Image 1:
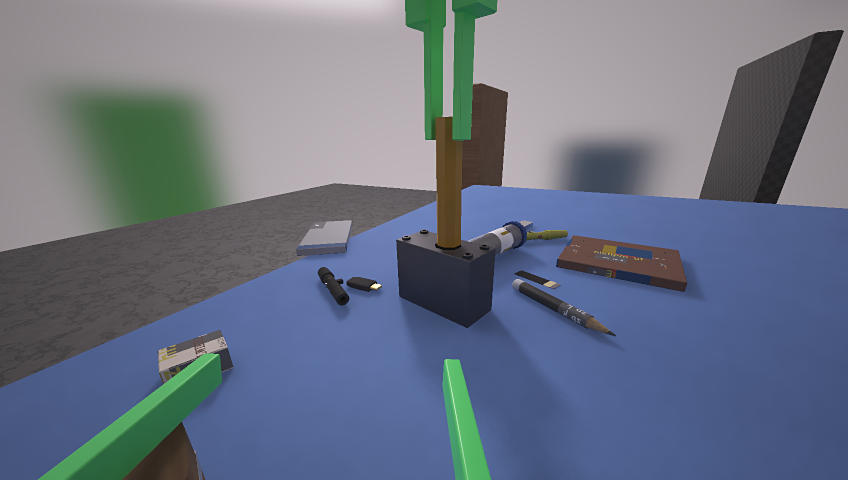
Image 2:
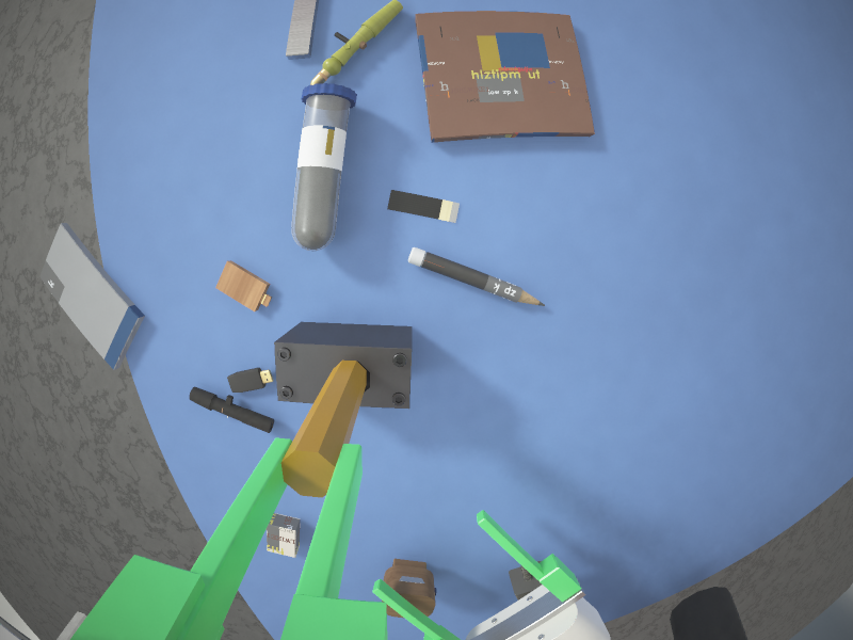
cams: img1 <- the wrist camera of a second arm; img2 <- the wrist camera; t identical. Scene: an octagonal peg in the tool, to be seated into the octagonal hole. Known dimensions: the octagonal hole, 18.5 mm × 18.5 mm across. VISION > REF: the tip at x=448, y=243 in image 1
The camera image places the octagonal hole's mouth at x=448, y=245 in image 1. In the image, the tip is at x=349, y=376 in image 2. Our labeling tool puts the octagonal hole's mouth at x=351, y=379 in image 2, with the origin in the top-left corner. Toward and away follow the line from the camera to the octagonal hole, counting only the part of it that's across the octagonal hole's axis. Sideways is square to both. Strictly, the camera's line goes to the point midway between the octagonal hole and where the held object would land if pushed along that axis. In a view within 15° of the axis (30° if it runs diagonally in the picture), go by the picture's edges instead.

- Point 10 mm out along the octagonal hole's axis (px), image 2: x=348, y=386
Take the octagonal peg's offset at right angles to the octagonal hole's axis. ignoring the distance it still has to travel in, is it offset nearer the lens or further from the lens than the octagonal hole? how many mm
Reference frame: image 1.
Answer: further from the lens, 2 mm
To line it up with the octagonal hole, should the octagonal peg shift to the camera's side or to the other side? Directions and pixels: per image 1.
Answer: the camera's side
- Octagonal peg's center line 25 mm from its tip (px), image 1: x=448, y=209
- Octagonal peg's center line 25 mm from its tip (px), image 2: x=341, y=397
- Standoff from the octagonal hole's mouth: 1 mm
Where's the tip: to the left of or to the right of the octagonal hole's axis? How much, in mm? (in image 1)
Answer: 1 mm right
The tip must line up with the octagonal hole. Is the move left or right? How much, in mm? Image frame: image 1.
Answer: 1 mm left
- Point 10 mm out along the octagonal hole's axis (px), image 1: x=448, y=232
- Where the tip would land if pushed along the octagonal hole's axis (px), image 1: x=448, y=244
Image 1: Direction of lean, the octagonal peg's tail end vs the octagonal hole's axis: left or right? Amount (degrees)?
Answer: 0 deg
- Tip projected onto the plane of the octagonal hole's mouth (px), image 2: x=349, y=375
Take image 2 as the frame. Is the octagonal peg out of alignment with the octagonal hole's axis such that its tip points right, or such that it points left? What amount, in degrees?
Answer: 0 deg
